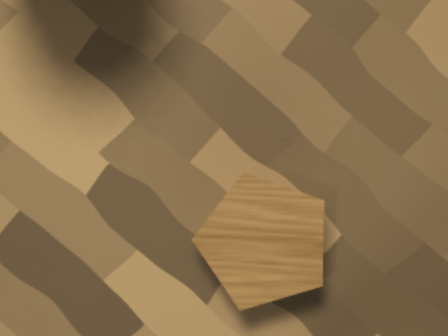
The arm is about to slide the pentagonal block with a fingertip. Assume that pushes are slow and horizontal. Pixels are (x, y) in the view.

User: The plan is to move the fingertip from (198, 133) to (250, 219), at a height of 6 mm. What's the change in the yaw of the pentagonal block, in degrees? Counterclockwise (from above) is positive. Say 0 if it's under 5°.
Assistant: 0
